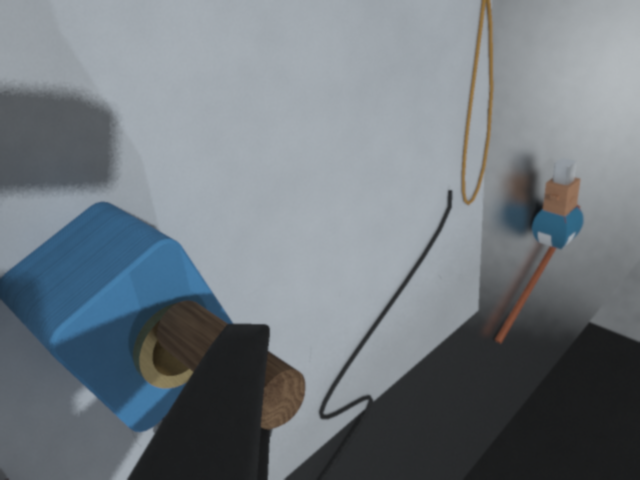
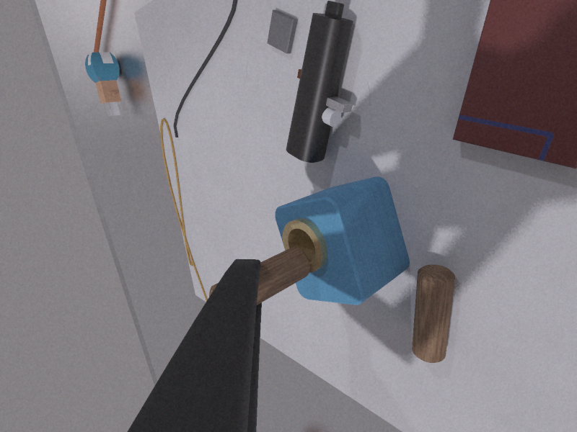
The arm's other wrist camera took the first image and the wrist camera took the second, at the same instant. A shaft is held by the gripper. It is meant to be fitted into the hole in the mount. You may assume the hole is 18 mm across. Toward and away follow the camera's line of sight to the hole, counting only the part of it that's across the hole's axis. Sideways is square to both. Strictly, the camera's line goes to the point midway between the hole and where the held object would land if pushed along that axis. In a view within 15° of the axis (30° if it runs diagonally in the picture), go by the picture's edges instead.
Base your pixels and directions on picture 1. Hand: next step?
Move the shaft 0.5 cm toward the bottom of the picture and 0.6 cm further from the camera. Then slide it straight in.
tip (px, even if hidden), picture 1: (178, 324)
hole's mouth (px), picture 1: (180, 347)
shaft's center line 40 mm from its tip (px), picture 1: (268, 389)
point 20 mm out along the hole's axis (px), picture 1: (220, 379)
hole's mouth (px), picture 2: (301, 246)
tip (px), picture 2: (300, 261)
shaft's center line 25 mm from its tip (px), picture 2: (259, 282)
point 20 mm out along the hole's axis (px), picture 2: (268, 262)
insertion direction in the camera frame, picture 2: [0.72, -0.29, 0.63]
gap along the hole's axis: 0.0 cm
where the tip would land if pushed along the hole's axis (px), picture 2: (300, 261)
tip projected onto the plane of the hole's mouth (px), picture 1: (178, 323)
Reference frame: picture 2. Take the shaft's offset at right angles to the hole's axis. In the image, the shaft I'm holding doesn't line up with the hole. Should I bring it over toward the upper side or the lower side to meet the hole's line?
upper
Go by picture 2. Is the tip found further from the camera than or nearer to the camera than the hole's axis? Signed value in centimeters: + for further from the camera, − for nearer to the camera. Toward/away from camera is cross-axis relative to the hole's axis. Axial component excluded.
0.6
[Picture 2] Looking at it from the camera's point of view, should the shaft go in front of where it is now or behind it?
front
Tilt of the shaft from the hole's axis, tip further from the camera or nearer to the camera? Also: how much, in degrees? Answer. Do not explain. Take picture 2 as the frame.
nearer, 0.1°
